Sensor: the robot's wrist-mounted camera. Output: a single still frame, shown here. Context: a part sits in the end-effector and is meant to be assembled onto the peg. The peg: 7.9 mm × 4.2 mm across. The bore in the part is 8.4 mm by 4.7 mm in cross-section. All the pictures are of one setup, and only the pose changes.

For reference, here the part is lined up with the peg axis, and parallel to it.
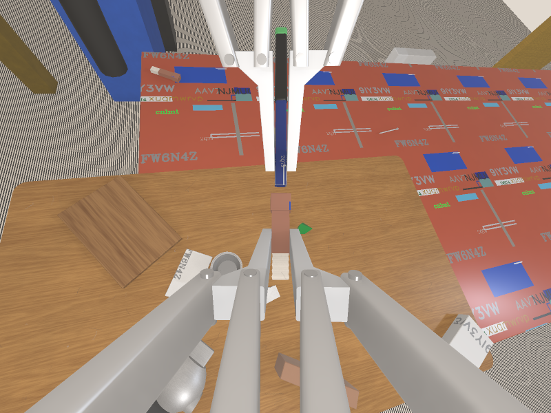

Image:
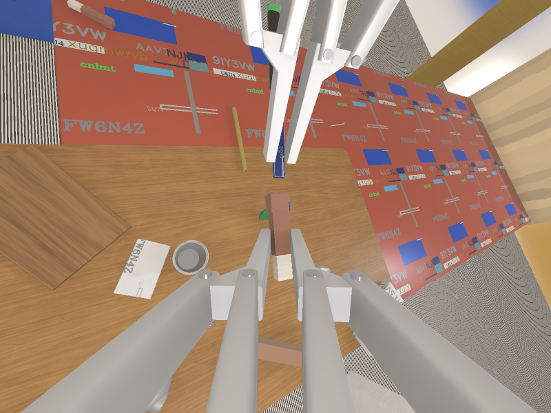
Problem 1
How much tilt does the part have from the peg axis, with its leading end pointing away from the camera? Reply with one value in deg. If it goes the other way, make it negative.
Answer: -6.2
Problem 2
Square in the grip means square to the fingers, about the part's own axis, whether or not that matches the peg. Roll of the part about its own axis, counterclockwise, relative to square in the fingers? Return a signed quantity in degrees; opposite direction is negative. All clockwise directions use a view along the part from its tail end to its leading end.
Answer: -26.6
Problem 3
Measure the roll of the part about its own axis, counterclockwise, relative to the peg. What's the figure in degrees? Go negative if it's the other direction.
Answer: -9.3
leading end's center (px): [276, 194]
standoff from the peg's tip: 12.2 mm

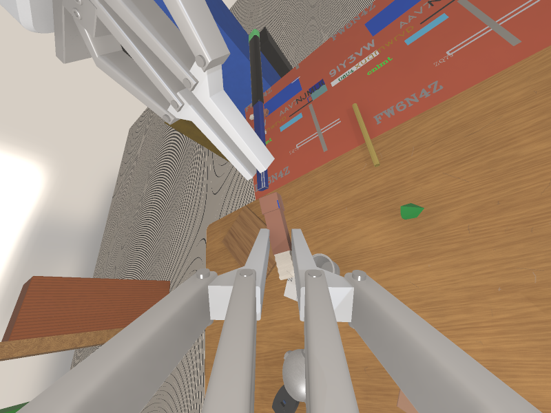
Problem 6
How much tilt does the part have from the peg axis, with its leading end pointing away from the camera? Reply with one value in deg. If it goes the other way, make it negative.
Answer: 2.6
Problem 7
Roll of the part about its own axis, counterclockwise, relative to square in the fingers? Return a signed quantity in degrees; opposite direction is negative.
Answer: 20.8
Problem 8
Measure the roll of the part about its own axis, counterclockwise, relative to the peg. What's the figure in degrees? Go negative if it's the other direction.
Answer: -25.7
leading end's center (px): [269, 196]
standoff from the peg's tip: 4.1 mm

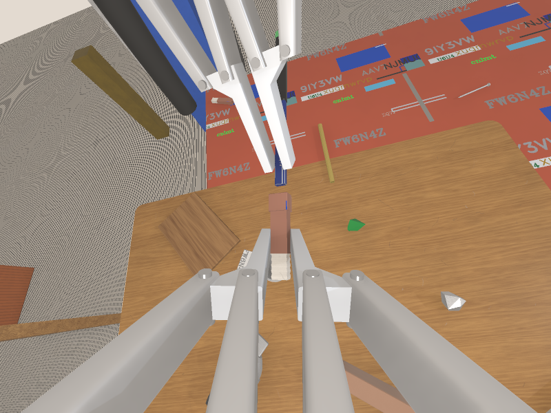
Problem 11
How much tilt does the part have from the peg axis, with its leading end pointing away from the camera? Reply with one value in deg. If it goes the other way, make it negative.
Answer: -1.9
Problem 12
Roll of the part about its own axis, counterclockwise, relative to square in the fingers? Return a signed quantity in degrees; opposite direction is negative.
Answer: 21.1
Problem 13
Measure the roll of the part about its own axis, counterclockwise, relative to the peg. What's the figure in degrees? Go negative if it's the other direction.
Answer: -1.6
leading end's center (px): [280, 194]
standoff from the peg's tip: 8.0 mm

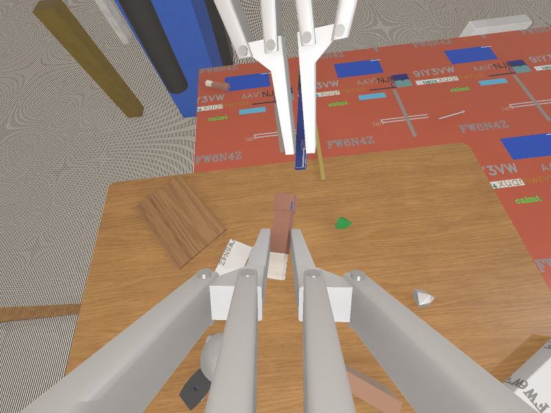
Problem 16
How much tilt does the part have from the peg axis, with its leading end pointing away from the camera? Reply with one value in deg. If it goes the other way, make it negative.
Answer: 0.6
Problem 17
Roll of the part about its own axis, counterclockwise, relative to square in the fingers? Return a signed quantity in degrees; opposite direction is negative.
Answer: 20.0
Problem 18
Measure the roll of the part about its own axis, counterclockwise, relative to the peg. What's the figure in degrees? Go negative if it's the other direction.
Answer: 6.4
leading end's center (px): [286, 195]
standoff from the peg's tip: 19.5 mm

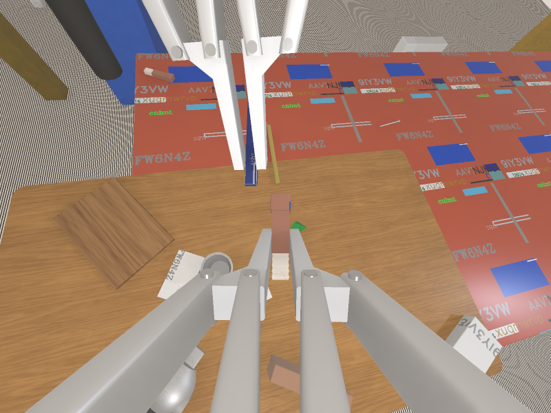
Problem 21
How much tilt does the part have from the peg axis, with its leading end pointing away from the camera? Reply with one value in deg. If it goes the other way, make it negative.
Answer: 0.6
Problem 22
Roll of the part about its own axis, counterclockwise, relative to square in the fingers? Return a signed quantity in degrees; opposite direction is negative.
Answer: 0.0
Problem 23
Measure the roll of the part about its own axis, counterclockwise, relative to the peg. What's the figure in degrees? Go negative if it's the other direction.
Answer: -2.8
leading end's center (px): [280, 194]
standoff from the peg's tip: 4.3 mm

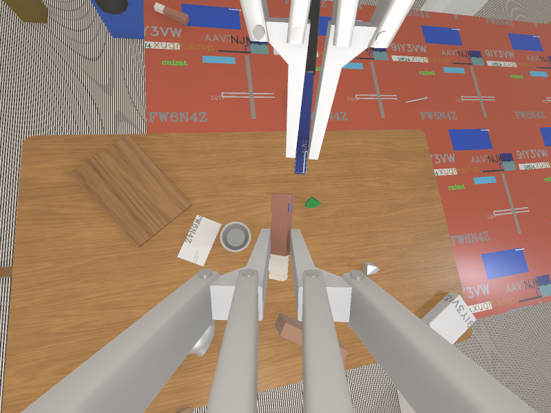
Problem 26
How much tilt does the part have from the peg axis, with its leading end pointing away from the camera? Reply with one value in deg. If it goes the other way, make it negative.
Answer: -1.8
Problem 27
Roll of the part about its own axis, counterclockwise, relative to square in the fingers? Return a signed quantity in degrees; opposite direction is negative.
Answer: 24.0
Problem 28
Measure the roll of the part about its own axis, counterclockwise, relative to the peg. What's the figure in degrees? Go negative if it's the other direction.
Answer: 23.4
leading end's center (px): [283, 194]
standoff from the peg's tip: 13.9 mm

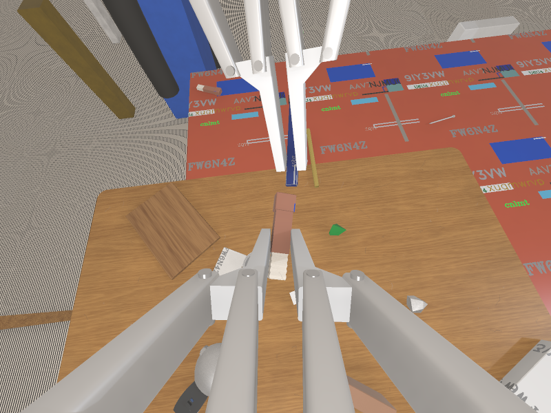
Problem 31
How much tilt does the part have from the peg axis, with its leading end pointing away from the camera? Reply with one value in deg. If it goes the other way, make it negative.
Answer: 0.4
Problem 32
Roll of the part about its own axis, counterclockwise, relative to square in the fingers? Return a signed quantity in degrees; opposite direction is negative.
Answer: -12.4
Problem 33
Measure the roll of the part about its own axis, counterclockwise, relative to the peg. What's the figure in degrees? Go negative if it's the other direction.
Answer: -24.9
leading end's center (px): [285, 195]
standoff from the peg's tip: 7.5 mm
